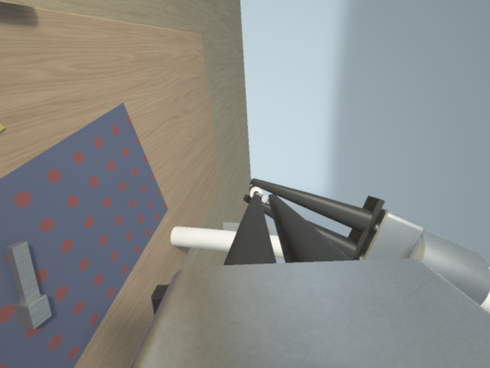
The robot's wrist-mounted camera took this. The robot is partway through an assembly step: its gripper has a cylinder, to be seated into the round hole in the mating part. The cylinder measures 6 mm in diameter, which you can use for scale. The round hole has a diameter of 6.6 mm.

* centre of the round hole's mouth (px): x=256, y=194
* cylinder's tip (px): x=258, y=195
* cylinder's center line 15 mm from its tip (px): x=261, y=197
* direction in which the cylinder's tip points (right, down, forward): [-0.13, -0.04, 0.99]
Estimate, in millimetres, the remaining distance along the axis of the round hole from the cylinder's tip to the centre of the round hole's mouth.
Can't tell exactly from nearly end-on: about 0 to 17 mm. A look from the side would settle it.
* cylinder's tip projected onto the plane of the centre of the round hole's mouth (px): x=257, y=194
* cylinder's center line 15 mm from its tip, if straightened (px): x=259, y=198
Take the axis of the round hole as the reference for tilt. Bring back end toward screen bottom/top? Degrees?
Toward screen bottom, 4°
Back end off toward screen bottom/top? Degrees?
Toward screen top, 4°
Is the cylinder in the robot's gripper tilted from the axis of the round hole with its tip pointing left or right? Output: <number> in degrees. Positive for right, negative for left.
-6
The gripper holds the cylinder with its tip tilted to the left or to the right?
The tip is tilted to the left.
